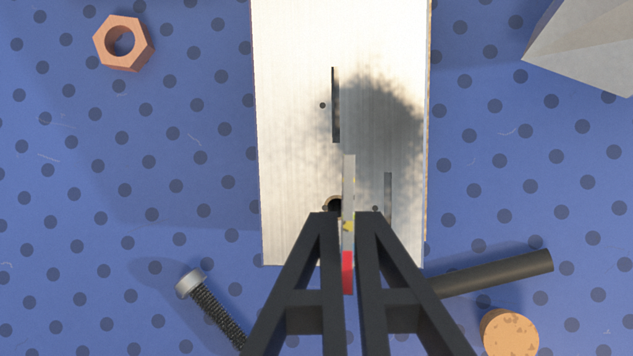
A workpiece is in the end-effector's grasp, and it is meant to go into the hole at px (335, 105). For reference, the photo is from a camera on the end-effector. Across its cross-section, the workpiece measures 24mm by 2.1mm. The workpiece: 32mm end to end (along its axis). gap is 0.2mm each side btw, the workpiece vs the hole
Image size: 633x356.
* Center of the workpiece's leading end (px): (345, 228)
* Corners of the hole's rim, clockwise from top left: (330, 66), (339, 66), (340, 142), (332, 142)
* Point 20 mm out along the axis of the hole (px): (330, 118)
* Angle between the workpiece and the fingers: 43 deg
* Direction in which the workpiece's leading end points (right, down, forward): [0.03, 0.09, 1.00]
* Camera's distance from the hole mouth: 22.4 cm
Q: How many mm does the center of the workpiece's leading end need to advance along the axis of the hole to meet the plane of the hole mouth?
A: Can't tell exactly from nearly end-on: about 59 to 82 mm. A look from the side would help.
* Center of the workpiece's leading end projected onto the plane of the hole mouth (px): (359, 142)
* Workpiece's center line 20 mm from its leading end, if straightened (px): (340, 265)
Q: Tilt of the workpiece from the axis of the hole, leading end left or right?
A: Left
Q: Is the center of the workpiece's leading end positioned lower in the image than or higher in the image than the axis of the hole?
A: Lower
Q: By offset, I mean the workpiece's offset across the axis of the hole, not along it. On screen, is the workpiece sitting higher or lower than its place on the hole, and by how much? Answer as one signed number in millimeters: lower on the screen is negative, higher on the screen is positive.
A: -12.0 mm
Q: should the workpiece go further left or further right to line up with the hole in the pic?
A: further left
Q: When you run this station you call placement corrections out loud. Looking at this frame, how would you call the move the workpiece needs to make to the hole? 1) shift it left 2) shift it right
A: 1
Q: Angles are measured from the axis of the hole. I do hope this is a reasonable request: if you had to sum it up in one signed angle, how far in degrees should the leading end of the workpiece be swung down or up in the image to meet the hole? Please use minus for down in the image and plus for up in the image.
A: +22°
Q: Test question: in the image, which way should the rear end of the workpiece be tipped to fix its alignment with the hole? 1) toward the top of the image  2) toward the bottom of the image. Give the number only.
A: 2
